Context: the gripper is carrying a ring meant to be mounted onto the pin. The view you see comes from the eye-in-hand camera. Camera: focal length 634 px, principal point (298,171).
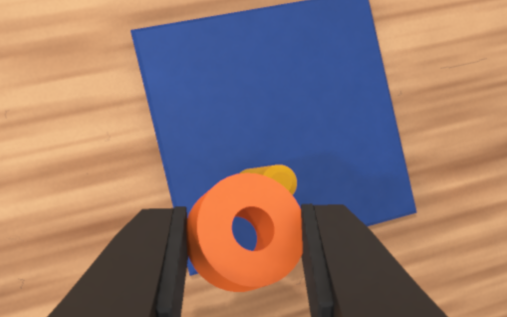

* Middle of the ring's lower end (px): (237,237)
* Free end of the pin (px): (280,183)
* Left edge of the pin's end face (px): (269,183)
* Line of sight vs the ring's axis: 22°
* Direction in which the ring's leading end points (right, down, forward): [-0.41, 0.27, 0.87]
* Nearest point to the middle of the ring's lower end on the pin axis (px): (286,182)
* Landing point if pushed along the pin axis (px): (233,235)

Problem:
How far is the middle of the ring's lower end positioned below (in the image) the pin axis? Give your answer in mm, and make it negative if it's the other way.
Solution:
10.3

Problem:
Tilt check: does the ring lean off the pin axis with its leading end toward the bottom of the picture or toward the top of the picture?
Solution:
Down

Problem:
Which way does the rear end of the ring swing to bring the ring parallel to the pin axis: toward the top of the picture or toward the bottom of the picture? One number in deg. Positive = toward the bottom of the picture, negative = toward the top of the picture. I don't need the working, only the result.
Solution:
15
